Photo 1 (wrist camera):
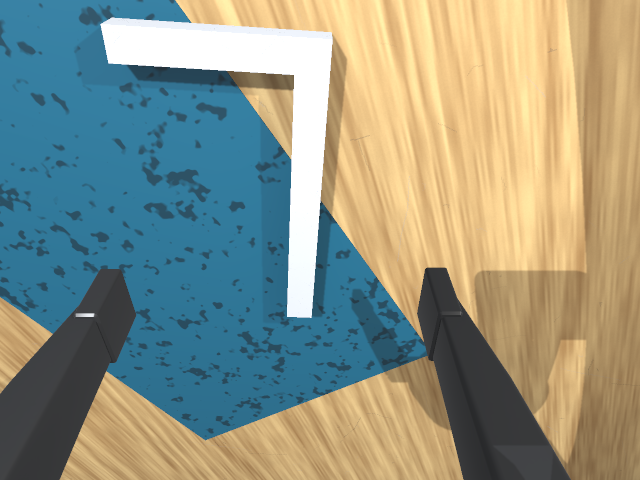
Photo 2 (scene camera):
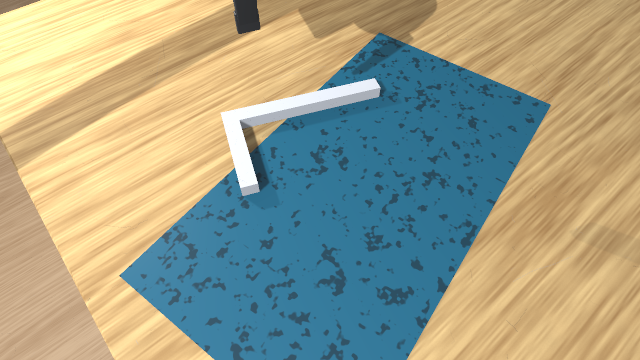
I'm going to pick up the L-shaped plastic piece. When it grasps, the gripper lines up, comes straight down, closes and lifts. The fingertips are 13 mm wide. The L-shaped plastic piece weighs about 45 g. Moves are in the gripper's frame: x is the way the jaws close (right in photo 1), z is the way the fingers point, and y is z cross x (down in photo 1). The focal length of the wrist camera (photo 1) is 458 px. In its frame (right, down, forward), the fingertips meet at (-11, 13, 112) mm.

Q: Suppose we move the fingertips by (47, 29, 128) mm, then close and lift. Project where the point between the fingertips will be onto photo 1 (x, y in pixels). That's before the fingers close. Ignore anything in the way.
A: (389, 160)

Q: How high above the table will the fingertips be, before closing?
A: 6 mm

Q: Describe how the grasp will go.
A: A finger hits the L-shaped plastic piece on the way in.

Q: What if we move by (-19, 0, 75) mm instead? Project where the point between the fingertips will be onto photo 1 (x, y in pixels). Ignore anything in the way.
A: (238, 155)

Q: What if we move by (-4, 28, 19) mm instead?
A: (272, 314)
